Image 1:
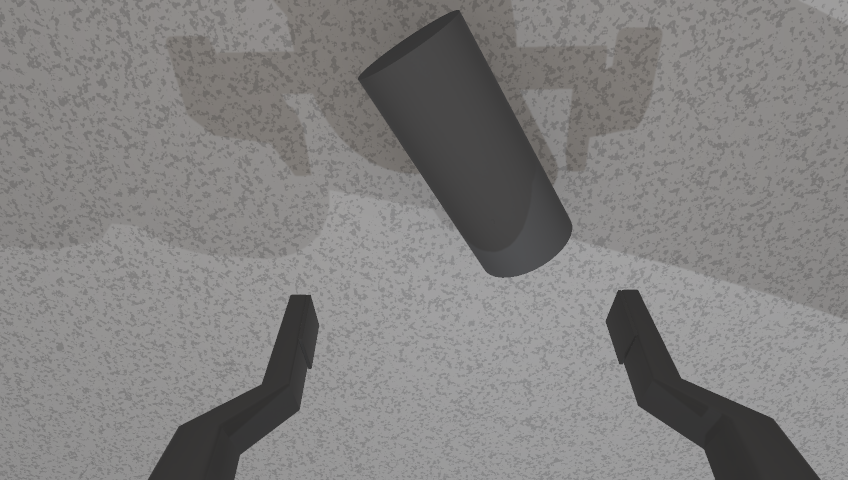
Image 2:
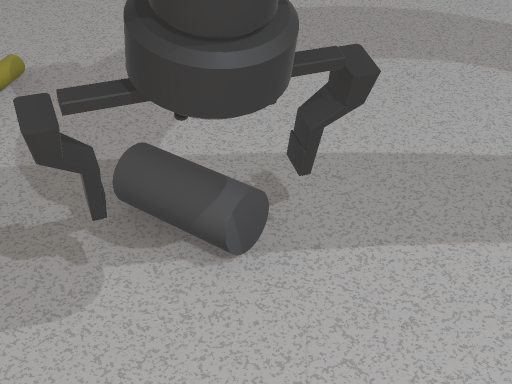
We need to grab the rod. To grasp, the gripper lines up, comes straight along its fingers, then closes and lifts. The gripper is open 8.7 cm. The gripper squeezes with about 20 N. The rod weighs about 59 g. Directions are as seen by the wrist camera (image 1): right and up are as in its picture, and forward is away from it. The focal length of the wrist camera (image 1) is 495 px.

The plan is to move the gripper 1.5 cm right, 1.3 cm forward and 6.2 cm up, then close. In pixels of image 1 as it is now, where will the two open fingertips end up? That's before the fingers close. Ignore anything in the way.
(371, 112) and (643, 107)

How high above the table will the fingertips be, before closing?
0.5 cm

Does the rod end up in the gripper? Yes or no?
Yes
